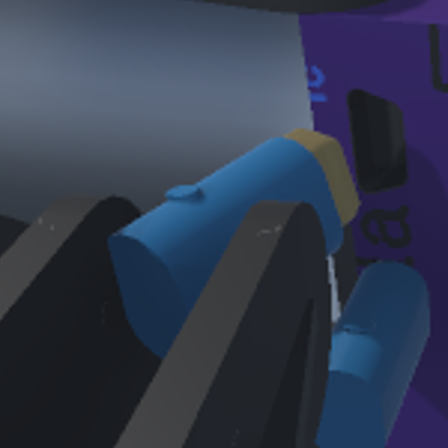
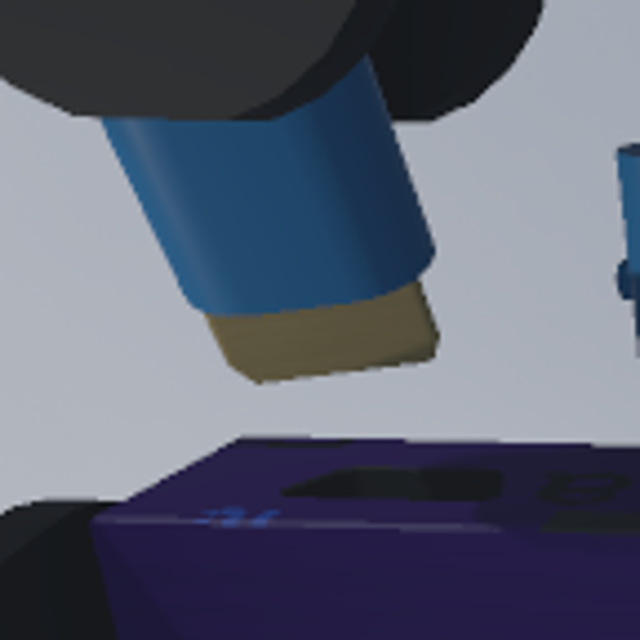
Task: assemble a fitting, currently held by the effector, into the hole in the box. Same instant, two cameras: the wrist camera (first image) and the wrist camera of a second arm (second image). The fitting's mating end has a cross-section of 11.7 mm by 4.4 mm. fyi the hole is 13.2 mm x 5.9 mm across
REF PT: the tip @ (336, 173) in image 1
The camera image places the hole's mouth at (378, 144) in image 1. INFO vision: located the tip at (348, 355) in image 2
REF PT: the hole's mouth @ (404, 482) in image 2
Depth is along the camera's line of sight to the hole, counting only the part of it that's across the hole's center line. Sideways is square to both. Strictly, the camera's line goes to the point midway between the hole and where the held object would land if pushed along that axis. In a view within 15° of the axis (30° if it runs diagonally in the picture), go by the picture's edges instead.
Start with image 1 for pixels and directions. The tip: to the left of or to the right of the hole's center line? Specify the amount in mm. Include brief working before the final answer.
Tip at (336, 173), hole at (378, 144)
Gap along the axis ≈ 8.6 mm
Pushed straight in, it lands at (360, 135)
Its miss has a component of 20.5 px left
Scale that way ≈ 9.13 px/mm
Offset = 20.5 / 9.13 = 2.2 mm
Final answer: left, 2.2 mm
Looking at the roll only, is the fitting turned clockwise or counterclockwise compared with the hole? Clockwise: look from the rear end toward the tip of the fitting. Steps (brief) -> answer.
Across its tip, its midline runs from (322, 130) to (350, 214)
Matched to the hole, that would run from (331, 132) to (341, 212)
So it's rolled about 14° counterclockwise
Final answer: counterclockwise
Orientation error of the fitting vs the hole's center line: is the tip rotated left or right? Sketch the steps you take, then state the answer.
Tip at (336, 173)
20 mm back along its center line: (202, 265)
If it were straight, that would be at (269, 282)
The difference has a component of 66.9 px left
At about 11.25 px/mm, that's 66.9 / 11.25 = 5.9 mm
Its rear end leans asin(5.9 / 20) = 17° that way, so its tip points right
Final answer: right
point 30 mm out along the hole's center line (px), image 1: (286, 302)
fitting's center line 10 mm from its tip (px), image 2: (284, 203)
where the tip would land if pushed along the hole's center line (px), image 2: (373, 493)
